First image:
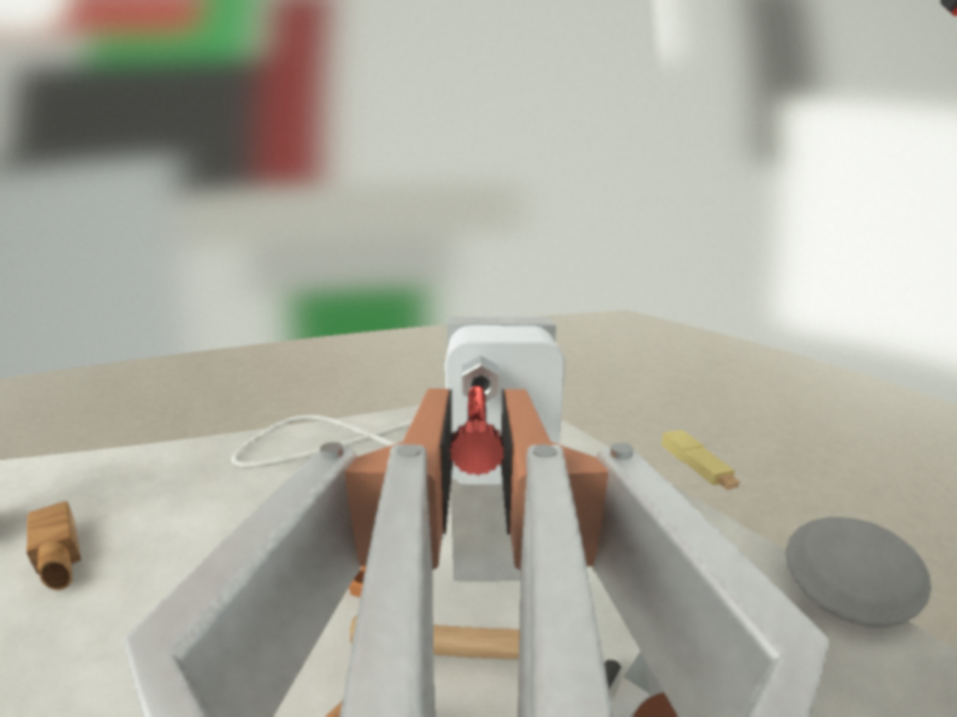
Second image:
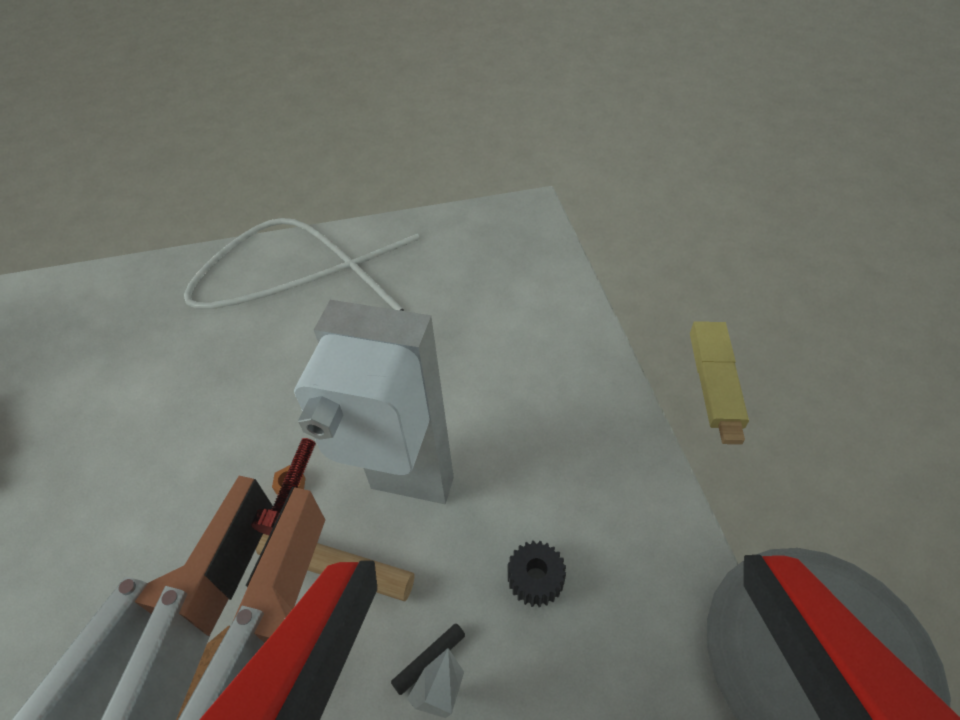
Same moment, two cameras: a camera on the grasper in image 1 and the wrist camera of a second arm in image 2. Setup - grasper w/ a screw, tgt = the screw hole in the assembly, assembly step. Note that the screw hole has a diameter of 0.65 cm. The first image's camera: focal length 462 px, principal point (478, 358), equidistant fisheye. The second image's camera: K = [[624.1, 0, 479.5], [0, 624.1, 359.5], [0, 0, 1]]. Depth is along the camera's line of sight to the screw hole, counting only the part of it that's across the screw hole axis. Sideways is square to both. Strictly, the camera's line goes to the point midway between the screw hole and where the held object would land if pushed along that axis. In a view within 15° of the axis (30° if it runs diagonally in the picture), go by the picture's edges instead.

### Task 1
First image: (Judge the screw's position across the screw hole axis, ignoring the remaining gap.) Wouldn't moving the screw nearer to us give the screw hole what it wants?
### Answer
Yes

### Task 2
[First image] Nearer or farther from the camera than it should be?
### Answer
farther

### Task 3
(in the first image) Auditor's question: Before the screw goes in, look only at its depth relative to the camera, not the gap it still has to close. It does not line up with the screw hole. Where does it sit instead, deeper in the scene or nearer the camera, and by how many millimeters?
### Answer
Deeper in the scene, 2 mm

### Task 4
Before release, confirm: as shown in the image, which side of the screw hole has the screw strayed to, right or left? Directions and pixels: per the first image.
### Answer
Left

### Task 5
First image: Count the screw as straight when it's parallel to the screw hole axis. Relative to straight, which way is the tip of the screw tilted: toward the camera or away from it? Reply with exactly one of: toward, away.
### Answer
toward

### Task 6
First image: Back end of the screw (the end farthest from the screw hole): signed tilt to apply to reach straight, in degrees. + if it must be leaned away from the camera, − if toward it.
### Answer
-6°
